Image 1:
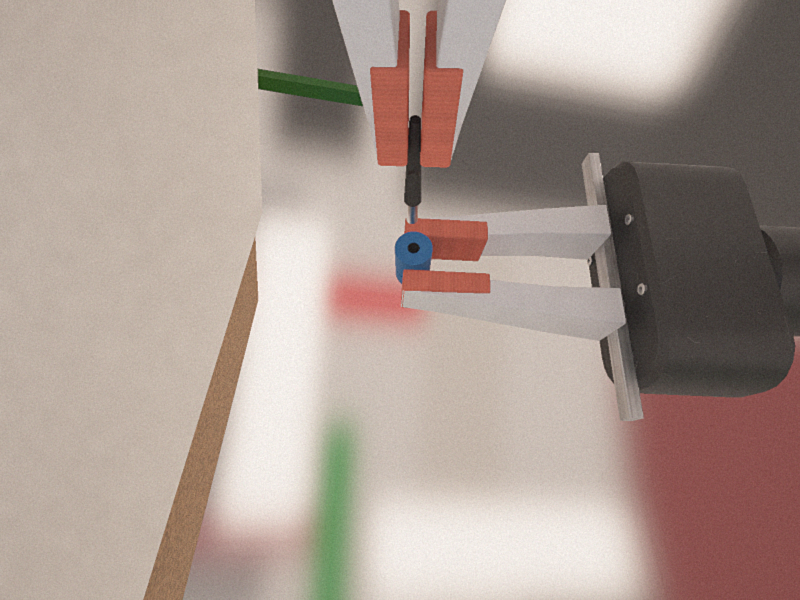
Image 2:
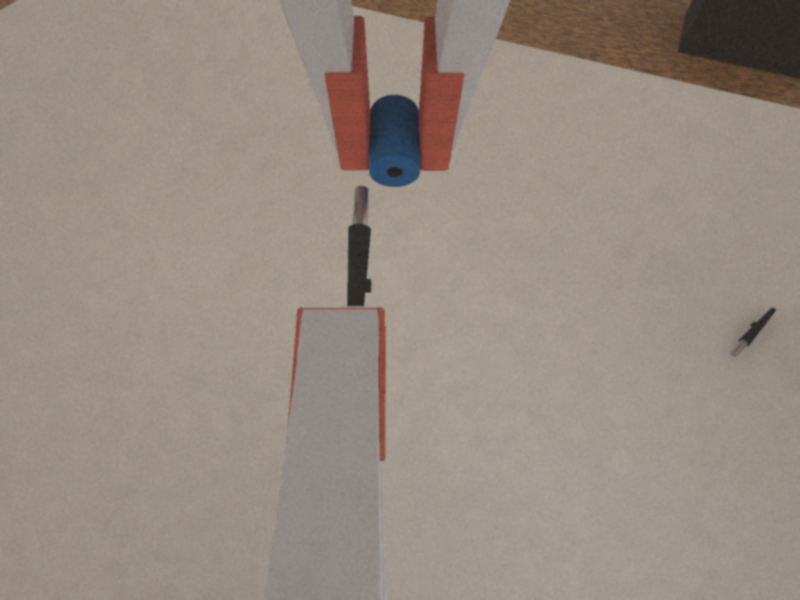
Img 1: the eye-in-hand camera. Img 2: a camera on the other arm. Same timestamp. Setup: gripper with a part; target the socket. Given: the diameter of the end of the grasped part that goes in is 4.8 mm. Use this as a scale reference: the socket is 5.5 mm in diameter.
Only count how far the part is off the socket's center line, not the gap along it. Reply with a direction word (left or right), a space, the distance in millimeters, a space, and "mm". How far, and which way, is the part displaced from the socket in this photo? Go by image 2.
left 10.5 mm
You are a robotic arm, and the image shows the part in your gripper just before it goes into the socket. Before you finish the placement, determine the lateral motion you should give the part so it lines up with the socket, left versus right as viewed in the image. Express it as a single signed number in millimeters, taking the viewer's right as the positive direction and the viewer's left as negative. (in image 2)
+10.5 mm
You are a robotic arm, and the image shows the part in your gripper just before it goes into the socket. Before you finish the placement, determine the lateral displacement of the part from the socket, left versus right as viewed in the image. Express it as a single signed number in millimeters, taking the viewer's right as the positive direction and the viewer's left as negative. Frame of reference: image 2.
-10.5 mm
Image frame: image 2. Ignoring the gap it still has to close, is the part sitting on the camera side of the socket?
No
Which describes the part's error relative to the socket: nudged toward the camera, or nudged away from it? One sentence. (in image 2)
It's nudged away from the camera.
